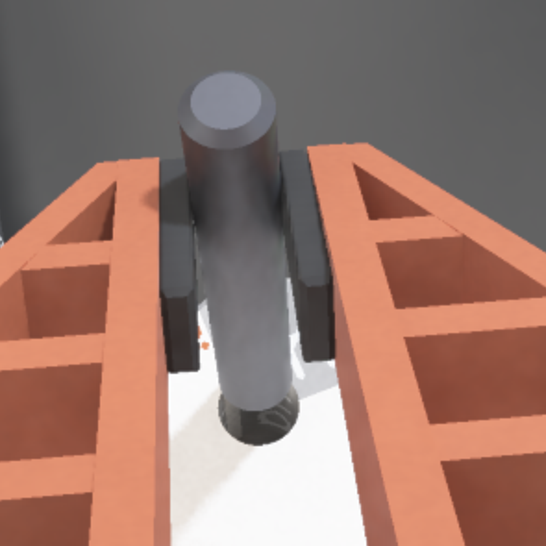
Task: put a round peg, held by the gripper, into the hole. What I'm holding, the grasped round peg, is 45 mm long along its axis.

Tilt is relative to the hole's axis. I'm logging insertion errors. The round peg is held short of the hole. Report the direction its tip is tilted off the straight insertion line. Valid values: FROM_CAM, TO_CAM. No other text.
TO_CAM
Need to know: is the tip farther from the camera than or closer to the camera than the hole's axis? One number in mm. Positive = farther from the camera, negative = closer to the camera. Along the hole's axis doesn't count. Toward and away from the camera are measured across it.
1.5
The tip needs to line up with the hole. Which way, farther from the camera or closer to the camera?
Closer
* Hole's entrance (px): [258, 406]
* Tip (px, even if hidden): [255, 382]
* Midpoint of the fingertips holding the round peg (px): [235, 190]
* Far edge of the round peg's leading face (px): [254, 358]
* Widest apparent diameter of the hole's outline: 82 px
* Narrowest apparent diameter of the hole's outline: 76 px
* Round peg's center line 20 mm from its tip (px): [244, 276]
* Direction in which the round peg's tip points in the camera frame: [0.02, 0.58, 0.82]
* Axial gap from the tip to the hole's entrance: 2.6 mm
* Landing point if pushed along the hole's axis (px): [256, 392]
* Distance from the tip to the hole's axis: 1.5 mm
